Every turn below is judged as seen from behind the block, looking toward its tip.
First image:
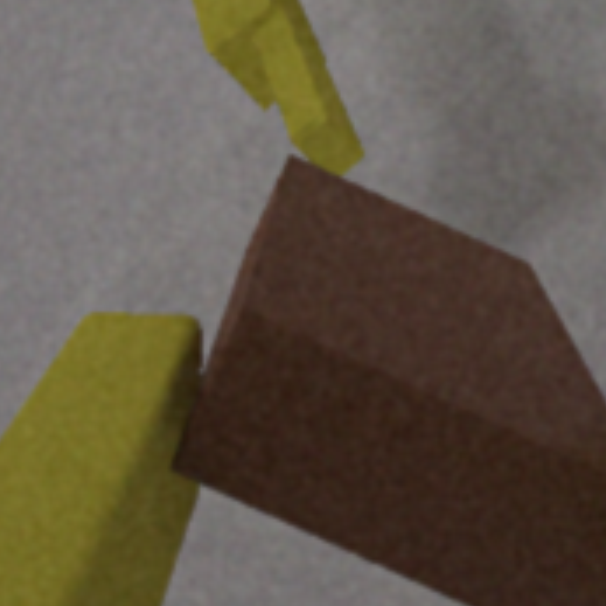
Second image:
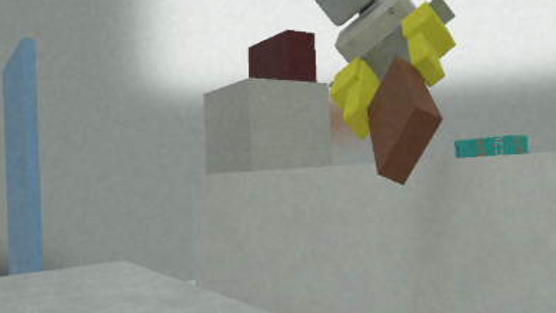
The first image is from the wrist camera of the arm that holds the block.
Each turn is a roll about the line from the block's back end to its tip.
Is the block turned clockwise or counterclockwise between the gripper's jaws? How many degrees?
23.4 deg clockwise
